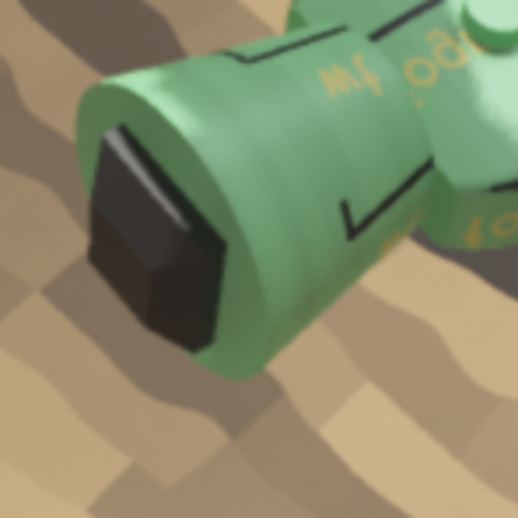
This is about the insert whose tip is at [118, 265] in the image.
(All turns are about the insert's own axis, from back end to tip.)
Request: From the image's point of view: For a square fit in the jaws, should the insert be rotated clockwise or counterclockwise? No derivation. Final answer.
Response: Counterclockwise

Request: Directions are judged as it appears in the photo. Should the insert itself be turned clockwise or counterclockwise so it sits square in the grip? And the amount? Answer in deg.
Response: Counterclockwise, 7.3°

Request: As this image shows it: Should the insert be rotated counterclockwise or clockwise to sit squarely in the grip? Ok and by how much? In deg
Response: Counterclockwise, 7.3°
